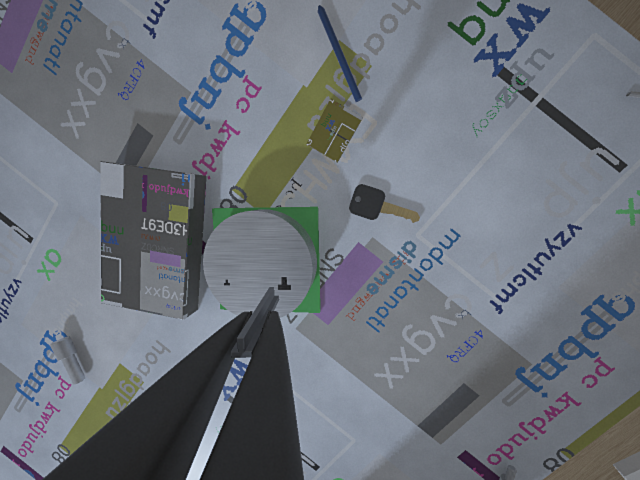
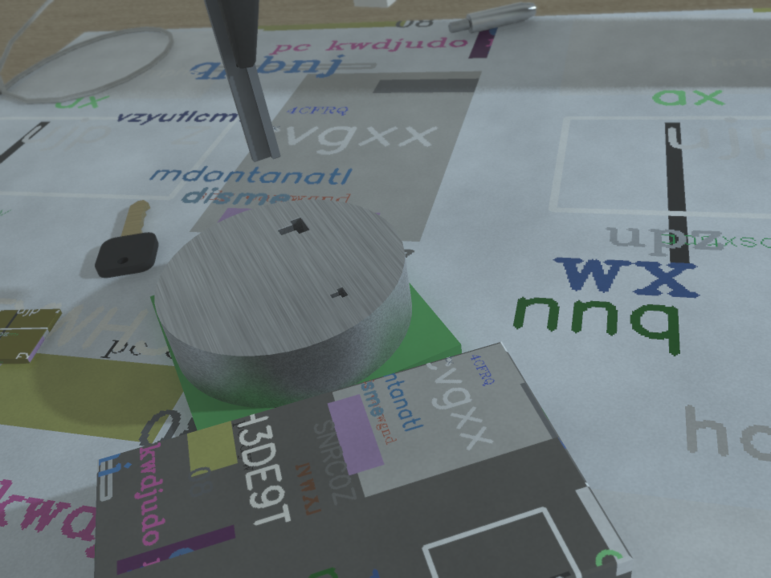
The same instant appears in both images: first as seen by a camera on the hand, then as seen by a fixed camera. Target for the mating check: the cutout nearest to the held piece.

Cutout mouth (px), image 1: x=284, y=283
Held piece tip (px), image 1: x=272, y=293
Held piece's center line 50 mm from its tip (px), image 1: x=247, y=336
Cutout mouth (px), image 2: x=292, y=227
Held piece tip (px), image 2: x=265, y=157
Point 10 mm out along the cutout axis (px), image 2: x=285, y=200
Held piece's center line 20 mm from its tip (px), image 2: x=246, y=91
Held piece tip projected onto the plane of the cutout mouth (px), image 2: x=284, y=230
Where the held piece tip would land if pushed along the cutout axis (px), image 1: x=284, y=279
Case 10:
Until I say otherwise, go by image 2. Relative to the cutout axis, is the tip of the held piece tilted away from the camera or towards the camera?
Towards
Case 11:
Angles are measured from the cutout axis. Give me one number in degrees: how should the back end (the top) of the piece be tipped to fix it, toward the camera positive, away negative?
+6°
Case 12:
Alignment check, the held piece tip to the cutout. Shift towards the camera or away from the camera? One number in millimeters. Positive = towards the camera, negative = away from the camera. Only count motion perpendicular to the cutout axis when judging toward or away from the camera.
-0.3
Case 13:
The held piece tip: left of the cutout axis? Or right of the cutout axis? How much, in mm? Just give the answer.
Left, 2.7 mm
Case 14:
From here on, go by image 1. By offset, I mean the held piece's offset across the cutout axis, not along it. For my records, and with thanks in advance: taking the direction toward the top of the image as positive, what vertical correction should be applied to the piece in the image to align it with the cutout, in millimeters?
-2.7 mm
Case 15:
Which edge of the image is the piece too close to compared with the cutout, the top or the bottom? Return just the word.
top
